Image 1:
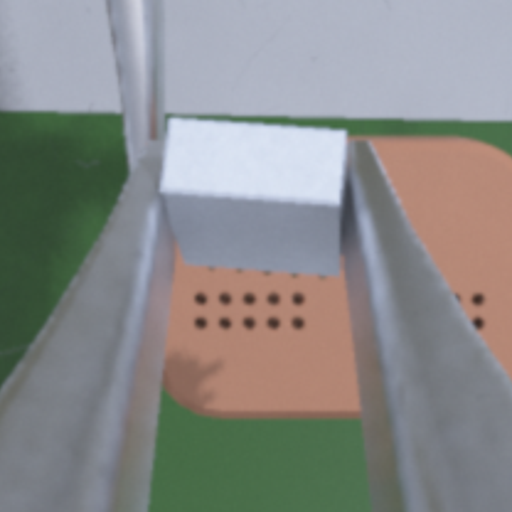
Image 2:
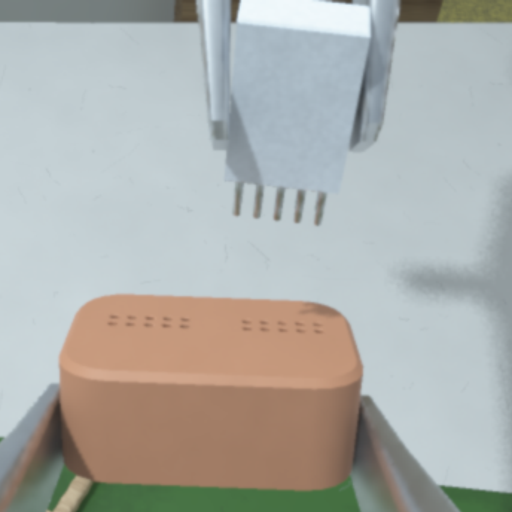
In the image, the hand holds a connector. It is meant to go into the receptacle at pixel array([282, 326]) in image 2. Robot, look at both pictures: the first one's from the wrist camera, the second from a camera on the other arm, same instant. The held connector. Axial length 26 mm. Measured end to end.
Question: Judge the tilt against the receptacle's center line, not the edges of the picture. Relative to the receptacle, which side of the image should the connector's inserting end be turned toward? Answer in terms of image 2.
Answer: Right

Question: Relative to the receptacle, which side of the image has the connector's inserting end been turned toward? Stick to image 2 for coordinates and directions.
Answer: Left

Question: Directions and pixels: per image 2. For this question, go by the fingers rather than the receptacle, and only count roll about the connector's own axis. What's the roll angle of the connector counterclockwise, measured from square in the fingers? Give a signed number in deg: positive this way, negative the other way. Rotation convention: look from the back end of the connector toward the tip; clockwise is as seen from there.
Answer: -5.7

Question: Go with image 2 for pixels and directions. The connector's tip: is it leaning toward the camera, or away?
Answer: away

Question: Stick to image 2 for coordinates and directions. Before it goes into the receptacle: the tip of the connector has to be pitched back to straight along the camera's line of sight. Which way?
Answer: Toward the lens

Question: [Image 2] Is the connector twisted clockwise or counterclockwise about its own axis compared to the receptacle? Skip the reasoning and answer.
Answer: Clockwise

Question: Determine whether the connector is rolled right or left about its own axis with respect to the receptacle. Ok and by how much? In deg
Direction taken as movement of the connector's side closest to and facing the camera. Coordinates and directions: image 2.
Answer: 4.6 degrees left

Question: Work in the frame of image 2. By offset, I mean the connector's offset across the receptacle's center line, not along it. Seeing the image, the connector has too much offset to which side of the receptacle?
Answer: The left

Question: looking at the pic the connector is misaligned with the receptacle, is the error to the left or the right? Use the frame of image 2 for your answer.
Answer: to the left

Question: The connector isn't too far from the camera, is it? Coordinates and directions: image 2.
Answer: No, it isn't.

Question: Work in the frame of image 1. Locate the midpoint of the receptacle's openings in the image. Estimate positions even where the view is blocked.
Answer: (249, 311)

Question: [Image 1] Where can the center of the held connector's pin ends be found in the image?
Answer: (268, 257)

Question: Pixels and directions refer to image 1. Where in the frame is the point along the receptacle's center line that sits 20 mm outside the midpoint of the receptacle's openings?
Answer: (242, 344)

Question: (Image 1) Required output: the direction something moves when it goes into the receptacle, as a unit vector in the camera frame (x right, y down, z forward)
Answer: [-0.01, -0.07, 1.00]

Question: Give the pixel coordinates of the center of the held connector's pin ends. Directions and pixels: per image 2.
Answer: (277, 212)

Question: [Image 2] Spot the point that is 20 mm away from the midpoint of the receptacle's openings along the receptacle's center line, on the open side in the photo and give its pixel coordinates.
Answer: (293, 186)

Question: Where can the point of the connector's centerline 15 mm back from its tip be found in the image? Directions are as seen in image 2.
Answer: (292, 106)

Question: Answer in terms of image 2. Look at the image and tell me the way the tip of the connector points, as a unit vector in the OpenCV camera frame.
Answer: [-0.06, 0.65, 0.76]

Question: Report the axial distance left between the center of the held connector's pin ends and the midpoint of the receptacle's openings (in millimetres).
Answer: 18.6

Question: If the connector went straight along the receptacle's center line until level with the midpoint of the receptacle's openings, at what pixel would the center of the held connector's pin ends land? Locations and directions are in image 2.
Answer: (268, 347)

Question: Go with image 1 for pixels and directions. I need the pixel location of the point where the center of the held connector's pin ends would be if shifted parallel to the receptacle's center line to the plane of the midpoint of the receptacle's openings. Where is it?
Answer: (272, 236)

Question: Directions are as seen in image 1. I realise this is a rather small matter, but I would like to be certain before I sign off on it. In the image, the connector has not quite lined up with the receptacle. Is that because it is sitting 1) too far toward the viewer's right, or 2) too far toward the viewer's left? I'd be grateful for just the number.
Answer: 1
